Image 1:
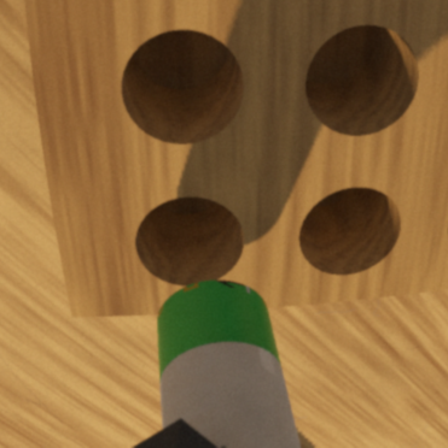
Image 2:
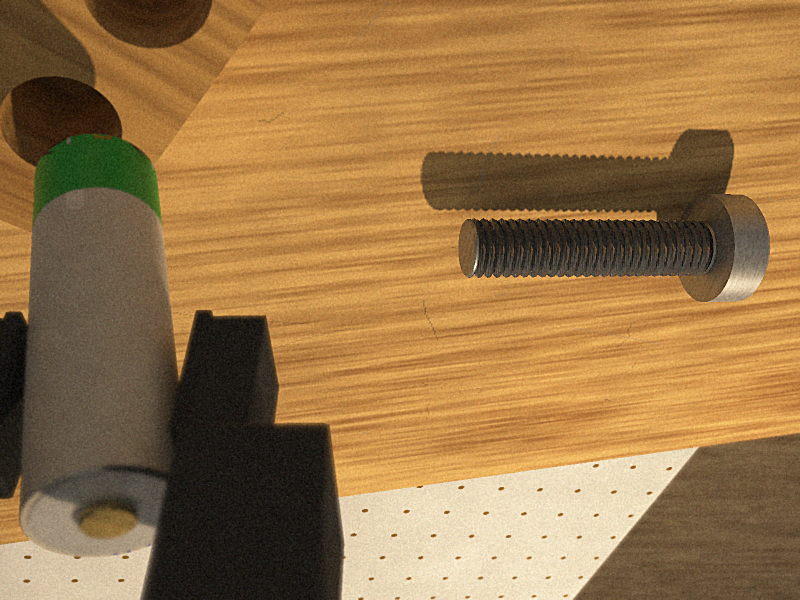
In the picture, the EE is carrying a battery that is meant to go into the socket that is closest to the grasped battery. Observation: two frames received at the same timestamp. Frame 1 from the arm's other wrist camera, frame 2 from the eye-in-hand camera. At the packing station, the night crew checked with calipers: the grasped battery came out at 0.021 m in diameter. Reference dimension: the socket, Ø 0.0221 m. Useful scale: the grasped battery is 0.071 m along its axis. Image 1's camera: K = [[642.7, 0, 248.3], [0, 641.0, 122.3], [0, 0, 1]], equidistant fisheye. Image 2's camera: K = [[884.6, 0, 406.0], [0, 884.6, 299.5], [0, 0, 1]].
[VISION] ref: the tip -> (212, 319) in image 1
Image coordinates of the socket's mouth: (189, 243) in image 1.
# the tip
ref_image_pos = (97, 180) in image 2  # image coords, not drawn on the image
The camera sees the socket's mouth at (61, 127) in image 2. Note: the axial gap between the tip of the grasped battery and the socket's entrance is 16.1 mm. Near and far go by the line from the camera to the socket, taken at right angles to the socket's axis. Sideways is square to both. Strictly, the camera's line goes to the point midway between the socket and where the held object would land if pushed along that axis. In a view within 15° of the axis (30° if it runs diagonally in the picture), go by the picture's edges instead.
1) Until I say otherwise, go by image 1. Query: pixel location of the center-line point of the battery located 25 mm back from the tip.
(228, 427)
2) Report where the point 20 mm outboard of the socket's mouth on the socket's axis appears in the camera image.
(194, 306)
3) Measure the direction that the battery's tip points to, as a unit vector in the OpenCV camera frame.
[-0.14, -0.47, 0.87]
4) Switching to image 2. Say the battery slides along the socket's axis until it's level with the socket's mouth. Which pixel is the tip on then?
(103, 131)
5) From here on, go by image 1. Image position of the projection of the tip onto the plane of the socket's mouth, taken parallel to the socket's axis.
(207, 269)
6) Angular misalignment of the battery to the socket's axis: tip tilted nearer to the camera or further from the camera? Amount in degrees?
nearer, 5°
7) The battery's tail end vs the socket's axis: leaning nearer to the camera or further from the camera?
further
